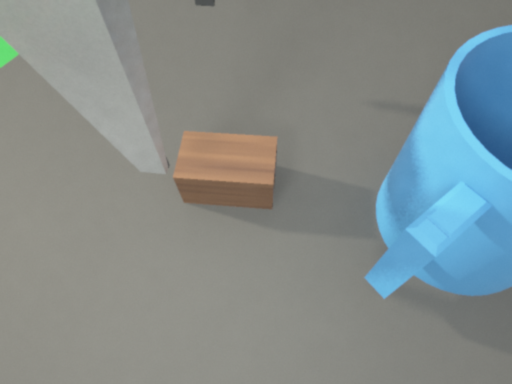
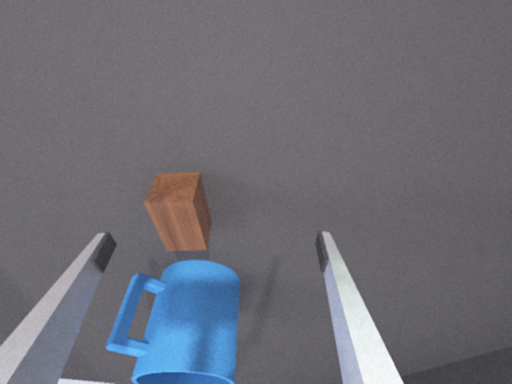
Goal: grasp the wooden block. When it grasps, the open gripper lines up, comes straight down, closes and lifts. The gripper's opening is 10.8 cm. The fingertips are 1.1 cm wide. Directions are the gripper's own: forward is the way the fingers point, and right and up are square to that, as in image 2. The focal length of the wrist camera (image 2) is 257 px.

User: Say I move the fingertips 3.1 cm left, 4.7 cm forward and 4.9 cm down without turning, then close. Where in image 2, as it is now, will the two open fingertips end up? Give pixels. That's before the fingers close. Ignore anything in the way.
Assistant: [122, 227] and [257, 226]

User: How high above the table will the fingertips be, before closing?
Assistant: 0.6 cm

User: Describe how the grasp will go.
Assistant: It's held firmly, and lifts cleanly.

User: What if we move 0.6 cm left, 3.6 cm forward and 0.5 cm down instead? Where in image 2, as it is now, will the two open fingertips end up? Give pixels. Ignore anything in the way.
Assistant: [131, 197] and [297, 196]

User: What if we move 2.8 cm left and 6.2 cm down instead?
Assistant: [108, 291] and [263, 291]
